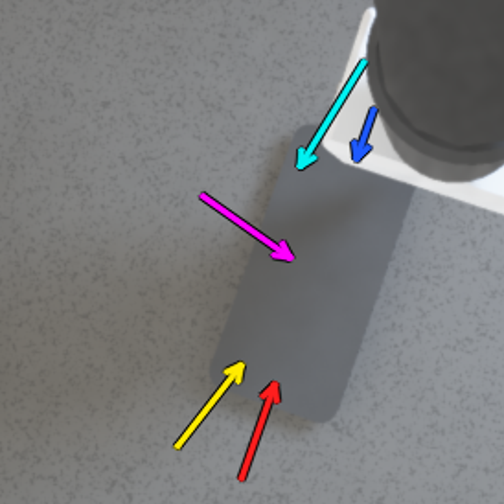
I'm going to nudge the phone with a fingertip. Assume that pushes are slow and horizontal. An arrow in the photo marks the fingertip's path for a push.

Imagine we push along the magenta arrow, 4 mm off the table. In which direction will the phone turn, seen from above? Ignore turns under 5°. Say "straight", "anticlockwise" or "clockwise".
straight
